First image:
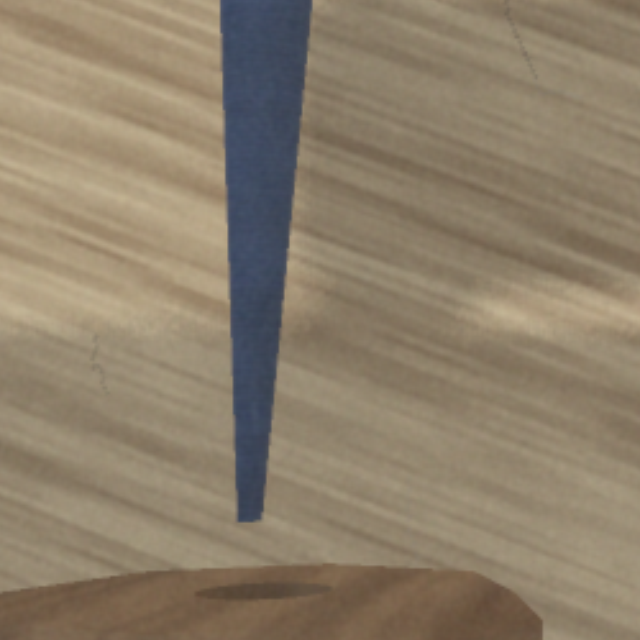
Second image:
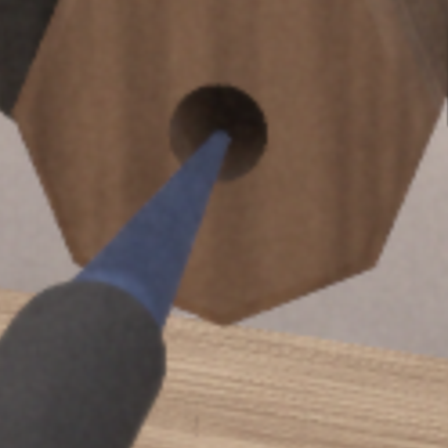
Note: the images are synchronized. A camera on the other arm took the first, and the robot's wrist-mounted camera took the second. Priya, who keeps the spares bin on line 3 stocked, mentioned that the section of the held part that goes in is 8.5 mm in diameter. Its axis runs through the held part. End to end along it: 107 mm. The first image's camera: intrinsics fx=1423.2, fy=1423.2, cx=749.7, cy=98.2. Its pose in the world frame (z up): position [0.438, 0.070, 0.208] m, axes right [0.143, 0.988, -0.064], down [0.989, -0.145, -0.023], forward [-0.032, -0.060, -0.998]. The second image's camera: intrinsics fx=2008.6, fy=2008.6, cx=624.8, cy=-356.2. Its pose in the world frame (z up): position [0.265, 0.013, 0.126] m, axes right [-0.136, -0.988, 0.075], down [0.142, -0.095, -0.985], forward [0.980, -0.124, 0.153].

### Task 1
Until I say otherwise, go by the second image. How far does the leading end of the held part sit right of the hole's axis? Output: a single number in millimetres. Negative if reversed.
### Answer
1.2
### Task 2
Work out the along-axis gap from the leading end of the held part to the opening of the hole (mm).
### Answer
4.9 mm
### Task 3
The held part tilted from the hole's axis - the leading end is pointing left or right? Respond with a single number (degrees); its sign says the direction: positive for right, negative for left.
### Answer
-2
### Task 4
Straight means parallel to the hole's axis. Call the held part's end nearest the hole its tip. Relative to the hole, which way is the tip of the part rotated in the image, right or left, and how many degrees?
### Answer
Left, 2 degrees
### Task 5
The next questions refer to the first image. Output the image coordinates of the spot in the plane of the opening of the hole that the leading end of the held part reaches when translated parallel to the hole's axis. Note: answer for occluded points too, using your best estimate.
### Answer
(244, 592)
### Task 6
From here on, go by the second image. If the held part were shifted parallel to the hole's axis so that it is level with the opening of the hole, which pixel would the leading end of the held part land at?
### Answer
(230, 126)
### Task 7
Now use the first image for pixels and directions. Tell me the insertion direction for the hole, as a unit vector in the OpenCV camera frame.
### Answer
[0.00, 0.98, -0.21]
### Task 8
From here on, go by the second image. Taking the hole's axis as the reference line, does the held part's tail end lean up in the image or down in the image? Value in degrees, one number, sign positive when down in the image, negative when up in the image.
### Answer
0
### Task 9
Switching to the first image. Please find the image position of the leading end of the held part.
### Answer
(249, 521)
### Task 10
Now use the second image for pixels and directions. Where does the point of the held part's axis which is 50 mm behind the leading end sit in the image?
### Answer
(94, 344)
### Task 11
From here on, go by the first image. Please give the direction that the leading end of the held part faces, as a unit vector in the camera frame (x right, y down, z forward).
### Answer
[0.04, 0.98, -0.21]
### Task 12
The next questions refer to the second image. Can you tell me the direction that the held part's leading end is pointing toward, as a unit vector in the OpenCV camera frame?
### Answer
[-0.03, -0.03, 1.00]
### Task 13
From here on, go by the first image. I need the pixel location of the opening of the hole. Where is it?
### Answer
(264, 590)
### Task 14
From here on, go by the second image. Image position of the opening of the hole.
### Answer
(218, 133)
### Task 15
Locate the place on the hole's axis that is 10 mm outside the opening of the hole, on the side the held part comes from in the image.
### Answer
(194, 163)
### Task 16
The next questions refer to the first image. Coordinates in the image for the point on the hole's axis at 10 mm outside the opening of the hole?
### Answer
(274, 448)
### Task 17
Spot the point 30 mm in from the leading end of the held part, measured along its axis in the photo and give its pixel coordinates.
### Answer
(262, 115)
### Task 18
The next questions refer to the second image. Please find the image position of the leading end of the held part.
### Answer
(219, 140)
